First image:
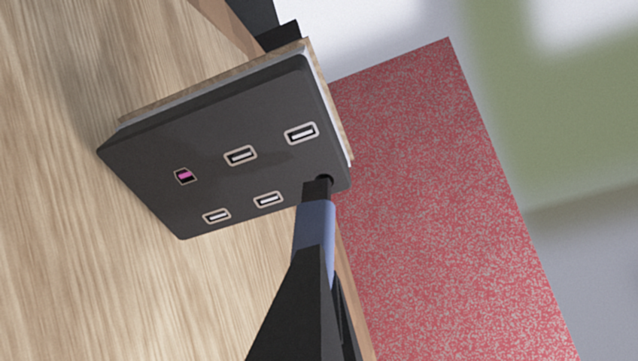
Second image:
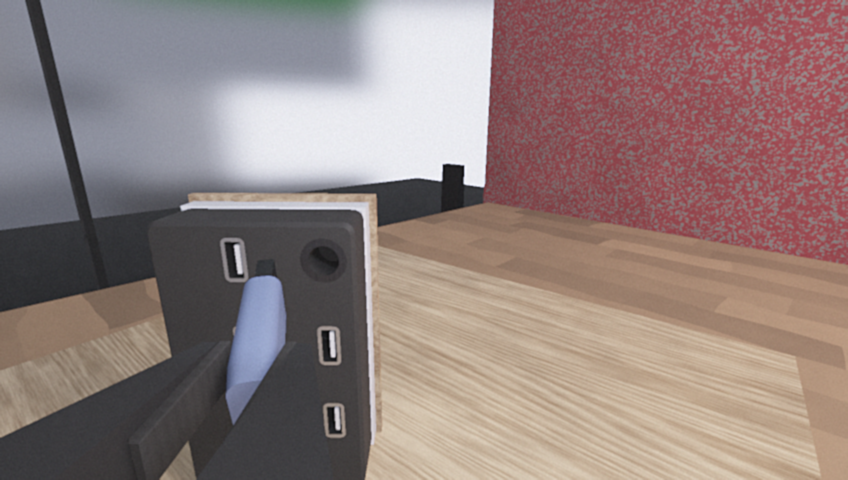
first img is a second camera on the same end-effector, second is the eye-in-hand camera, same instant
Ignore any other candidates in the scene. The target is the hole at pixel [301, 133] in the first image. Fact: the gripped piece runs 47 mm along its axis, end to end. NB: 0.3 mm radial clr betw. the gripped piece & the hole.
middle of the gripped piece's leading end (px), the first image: (317, 182)
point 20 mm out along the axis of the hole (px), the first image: (299, 156)
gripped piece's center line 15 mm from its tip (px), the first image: (315, 212)
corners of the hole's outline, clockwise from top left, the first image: (286, 133), (312, 123), (316, 133), (291, 142)
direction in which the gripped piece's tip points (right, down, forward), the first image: [0.05, -0.81, 0.58]
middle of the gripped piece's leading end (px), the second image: (268, 277)
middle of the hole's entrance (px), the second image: (234, 260)
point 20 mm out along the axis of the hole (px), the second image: (201, 284)
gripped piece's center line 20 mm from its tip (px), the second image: (263, 320)
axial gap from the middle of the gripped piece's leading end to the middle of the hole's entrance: 16.1 mm
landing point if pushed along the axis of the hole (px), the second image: (287, 258)
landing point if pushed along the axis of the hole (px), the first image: (316, 162)

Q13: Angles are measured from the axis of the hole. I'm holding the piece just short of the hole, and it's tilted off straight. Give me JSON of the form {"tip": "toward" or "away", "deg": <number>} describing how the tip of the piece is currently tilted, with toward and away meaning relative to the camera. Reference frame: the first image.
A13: {"tip": "toward", "deg": 19}

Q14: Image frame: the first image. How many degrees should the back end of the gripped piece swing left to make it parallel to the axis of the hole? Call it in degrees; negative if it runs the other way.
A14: -3

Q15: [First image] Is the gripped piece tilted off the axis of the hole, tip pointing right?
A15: yes

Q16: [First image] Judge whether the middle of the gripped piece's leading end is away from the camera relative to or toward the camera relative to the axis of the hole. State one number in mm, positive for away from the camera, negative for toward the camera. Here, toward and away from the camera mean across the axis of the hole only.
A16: 15.5

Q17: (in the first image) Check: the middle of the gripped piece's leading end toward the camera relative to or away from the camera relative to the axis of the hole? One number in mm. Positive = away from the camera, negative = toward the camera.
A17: 15.5
